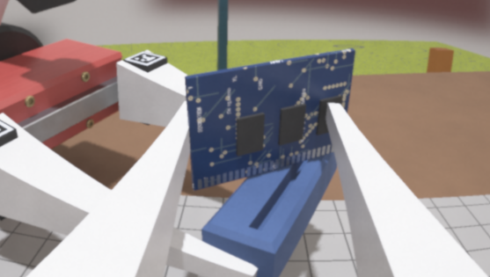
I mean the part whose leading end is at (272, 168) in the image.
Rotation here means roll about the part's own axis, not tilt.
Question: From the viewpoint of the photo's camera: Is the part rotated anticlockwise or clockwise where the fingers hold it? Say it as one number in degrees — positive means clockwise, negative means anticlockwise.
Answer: -25.7
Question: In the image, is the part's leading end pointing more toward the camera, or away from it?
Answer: Away
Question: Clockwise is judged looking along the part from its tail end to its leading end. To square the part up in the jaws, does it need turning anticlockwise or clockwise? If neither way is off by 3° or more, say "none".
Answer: Clockwise
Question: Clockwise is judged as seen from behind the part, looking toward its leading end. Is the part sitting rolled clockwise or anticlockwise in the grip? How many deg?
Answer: Anticlockwise, 25.7°
